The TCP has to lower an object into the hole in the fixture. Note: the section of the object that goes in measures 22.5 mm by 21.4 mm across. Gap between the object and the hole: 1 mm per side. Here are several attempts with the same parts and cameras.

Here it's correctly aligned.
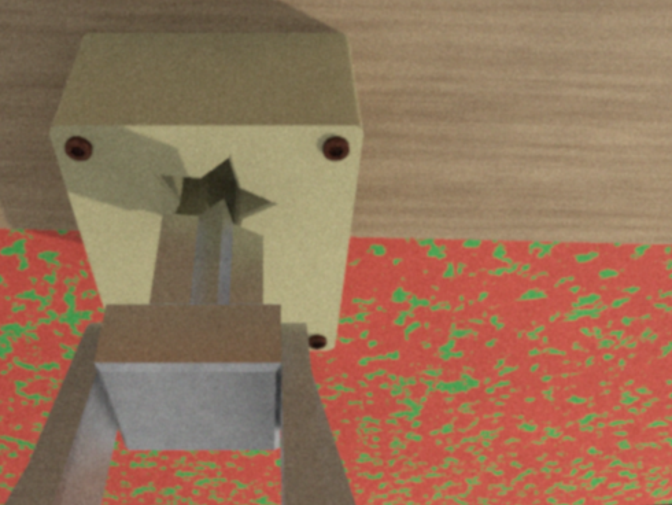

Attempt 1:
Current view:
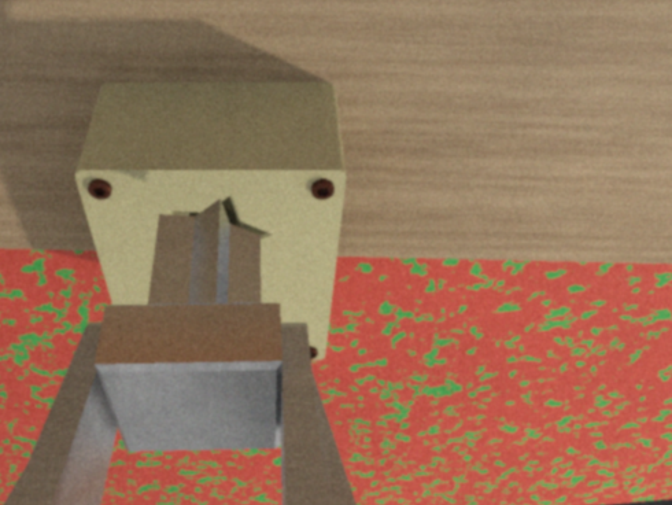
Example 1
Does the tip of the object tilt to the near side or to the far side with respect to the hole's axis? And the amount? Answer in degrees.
0.2 deg to the far side
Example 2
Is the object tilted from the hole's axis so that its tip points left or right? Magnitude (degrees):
1.2 deg left
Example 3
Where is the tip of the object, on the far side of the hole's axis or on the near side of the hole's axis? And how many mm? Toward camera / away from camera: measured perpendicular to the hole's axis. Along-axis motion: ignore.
20 mm to the near side
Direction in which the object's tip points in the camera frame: [-0.02, -0.75, 0.66]

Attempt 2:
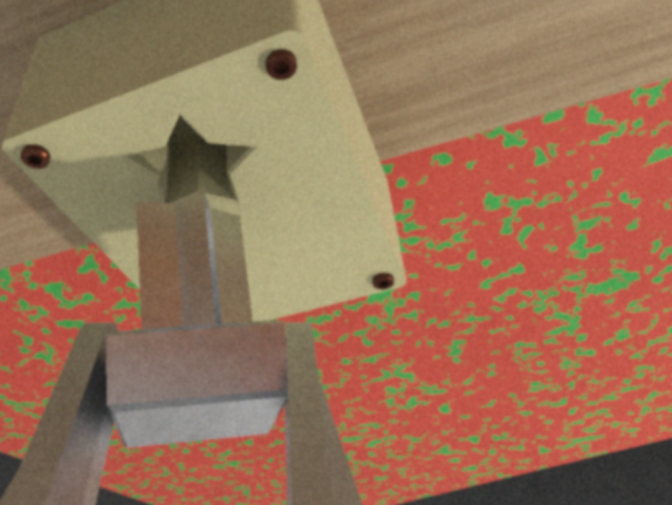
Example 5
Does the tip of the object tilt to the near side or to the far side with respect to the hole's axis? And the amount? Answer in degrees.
11.2 deg to the near side
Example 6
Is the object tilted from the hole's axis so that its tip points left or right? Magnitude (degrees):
7.6 deg left
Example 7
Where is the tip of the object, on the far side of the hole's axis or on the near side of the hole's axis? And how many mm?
6 mm to the far side
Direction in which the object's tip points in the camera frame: [-0.12, -0.89, 0.43]

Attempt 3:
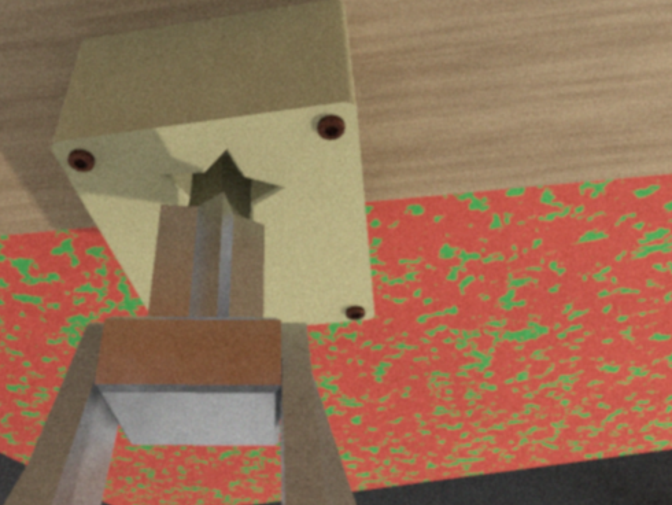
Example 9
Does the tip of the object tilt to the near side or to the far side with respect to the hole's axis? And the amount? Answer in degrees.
4.5 deg to the near side
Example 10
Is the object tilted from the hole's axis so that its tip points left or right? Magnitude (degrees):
0.3 deg left
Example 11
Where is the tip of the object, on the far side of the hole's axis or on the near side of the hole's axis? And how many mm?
4 mm to the near side
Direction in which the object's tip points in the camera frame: [0.01, -0.85, 0.53]
